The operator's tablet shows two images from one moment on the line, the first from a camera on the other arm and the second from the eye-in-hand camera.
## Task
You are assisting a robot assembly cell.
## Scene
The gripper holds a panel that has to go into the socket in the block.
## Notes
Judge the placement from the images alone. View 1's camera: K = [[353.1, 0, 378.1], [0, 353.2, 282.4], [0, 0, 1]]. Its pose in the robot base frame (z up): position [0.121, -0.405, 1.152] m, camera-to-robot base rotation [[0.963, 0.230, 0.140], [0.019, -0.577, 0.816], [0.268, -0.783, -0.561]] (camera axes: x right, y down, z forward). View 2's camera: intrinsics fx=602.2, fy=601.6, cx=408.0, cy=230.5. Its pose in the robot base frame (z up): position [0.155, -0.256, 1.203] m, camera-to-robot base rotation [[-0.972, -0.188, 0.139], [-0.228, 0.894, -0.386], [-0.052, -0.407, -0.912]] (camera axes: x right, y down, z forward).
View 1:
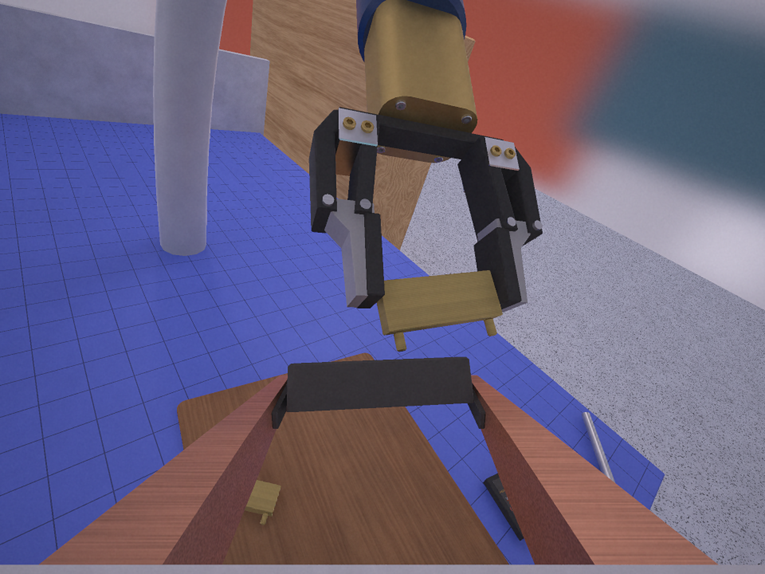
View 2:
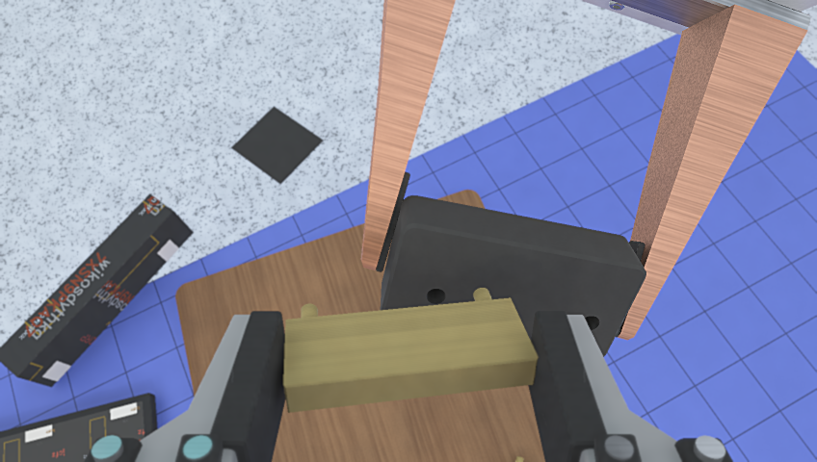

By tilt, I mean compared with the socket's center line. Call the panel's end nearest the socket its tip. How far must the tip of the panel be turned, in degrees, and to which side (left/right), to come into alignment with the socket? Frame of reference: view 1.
8 degrees, left

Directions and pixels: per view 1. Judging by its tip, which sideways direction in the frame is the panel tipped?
Right

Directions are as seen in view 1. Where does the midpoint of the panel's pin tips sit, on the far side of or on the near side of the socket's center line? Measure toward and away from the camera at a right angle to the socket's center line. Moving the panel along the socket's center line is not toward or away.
Far side

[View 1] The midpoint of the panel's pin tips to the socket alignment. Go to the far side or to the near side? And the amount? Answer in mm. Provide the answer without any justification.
4 mm to the near side

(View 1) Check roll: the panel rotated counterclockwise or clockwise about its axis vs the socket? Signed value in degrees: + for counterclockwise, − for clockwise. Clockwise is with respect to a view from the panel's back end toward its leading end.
13

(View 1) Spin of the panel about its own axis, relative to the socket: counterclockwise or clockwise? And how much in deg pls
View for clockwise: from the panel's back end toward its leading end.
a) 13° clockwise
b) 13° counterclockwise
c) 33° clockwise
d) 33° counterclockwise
b

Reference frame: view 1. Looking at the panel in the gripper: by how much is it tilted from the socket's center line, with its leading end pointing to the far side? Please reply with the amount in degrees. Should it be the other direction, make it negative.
1

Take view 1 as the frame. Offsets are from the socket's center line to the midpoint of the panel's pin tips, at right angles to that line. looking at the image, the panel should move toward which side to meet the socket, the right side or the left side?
the left side

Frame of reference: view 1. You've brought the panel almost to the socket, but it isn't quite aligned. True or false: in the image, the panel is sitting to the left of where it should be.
False
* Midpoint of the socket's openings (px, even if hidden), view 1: (371, 363)
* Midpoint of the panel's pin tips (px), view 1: (449, 343)
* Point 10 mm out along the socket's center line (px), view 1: (370, 339)
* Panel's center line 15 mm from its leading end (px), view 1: (441, 308)
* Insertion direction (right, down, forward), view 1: [0.04, 0.96, -0.29]
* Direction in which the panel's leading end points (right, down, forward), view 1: [0.19, 0.94, -0.27]
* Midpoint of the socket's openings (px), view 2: (514, 310)
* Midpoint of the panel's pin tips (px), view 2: (396, 300)
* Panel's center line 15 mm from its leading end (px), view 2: (405, 341)
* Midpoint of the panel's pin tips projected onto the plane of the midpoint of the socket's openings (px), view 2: (396, 283)
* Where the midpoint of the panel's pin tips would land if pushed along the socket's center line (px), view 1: (451, 360)
